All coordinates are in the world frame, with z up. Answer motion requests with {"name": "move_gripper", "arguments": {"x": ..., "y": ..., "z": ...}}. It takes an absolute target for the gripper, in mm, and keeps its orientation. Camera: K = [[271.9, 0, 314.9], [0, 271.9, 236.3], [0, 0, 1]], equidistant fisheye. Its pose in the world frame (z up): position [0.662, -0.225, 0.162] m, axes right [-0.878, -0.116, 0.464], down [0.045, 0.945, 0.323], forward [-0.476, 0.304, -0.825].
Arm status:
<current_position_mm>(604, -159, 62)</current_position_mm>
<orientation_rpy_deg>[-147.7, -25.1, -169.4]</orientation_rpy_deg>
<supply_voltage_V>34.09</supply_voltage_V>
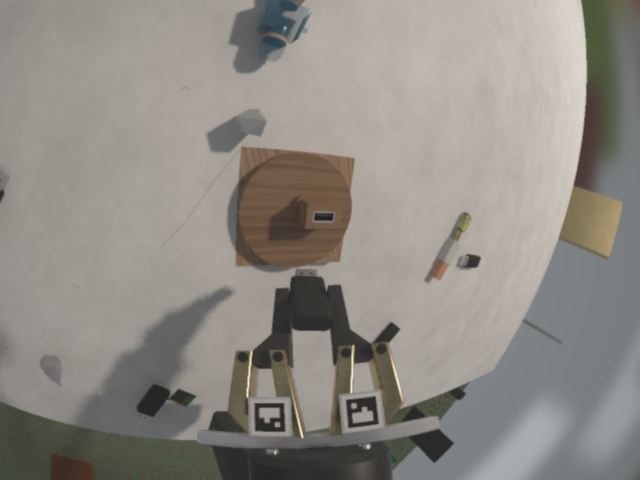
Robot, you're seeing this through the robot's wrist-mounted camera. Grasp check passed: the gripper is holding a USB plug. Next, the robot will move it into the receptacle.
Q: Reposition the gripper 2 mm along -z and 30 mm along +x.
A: {"name": "move_gripper", "arguments": {"x": 634, "y": -159, "z": 60}}

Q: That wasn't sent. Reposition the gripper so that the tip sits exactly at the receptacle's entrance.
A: {"name": "move_gripper", "arguments": {"x": 590, "y": -188, "z": 50}}
